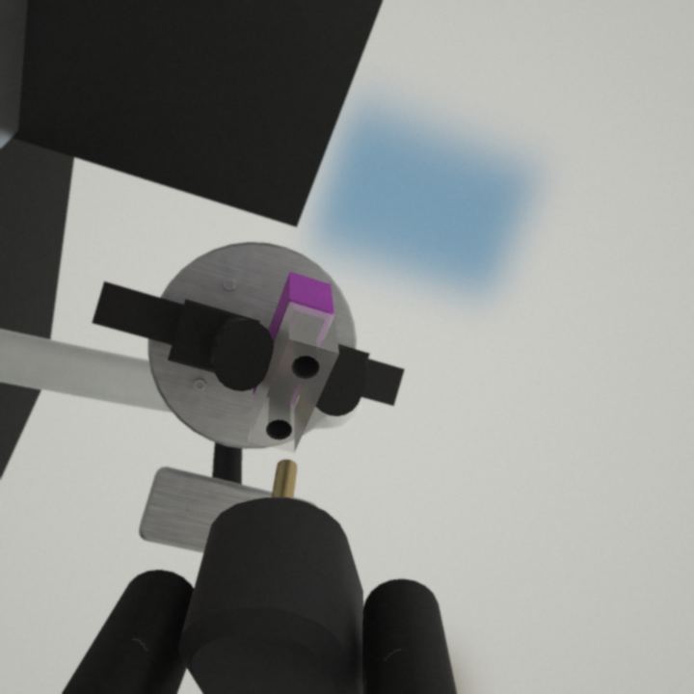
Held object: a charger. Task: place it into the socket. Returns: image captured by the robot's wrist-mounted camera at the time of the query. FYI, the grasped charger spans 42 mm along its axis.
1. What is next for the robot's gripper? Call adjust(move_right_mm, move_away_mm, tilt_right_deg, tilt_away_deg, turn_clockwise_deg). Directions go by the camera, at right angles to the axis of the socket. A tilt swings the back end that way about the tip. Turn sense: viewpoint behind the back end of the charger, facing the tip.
adjust(-1.4, -12.7, 6, -1, 33)

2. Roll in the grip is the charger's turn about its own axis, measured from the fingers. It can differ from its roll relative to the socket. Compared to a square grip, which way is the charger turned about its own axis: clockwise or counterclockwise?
counterclockwise

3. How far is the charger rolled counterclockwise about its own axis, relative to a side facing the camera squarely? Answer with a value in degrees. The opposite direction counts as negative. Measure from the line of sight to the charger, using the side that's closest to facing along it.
19

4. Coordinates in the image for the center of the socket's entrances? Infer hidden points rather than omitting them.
(291, 399)

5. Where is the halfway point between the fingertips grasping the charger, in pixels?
(280, 618)

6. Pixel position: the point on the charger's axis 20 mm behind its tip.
(288, 576)

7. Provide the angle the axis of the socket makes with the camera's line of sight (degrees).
37

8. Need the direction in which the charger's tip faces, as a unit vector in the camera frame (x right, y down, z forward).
[0.03, -0.54, 0.84]

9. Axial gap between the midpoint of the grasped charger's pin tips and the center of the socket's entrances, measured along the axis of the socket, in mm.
18 mm

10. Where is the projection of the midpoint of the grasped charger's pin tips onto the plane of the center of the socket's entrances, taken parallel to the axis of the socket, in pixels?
(297, 441)

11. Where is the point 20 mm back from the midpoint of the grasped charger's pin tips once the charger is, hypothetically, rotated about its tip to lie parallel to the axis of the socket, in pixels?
(299, 574)
